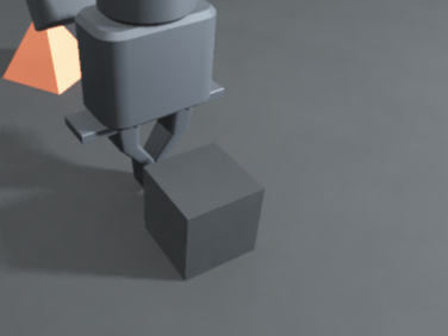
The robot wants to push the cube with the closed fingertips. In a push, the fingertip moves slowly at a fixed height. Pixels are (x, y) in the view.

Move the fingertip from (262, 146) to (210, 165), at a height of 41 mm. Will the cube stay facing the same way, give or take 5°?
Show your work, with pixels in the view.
In the view, it goes mostly left.
The center of mass is at (200, 209). Projected to the push's height, it's at (201, 184).
The push's line passes above the center of mass.
Pushing left, above the center of mass, turns it counterclockwise.
Answer: No
